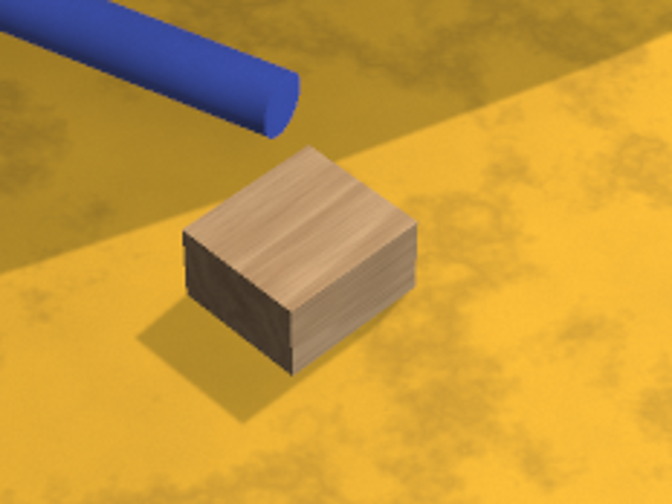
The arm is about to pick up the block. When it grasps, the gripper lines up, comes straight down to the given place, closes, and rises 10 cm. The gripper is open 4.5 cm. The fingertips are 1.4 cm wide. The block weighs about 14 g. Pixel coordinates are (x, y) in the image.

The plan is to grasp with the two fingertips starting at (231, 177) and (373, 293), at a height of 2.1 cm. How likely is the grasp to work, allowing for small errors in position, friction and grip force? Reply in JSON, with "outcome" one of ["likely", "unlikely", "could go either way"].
{"outcome": "could go either way"}
